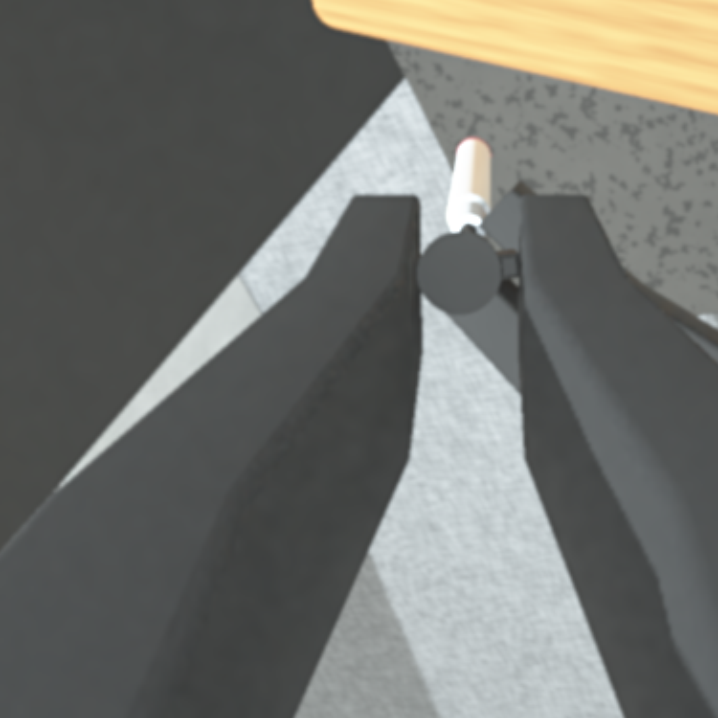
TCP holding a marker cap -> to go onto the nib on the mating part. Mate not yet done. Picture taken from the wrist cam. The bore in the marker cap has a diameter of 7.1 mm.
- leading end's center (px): (464, 264)
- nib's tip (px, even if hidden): (467, 241)
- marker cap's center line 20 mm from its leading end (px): (461, 268)
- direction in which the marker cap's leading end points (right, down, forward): [0.01, -0.04, 1.00]
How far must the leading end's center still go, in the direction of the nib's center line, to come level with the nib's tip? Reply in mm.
Hard to tell from nearly end-on: probably 15 to 37 mm. A side view would settle it.
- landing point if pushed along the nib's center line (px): (466, 230)
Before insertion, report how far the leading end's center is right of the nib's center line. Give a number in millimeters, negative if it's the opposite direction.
0
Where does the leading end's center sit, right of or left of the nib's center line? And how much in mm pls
0 mm
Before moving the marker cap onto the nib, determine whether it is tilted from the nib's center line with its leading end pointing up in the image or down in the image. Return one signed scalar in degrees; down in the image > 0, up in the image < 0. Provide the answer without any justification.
+10
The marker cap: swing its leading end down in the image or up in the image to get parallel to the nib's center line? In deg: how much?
10° up
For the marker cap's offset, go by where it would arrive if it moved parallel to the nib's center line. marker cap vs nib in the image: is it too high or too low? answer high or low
high
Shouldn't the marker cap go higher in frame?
No
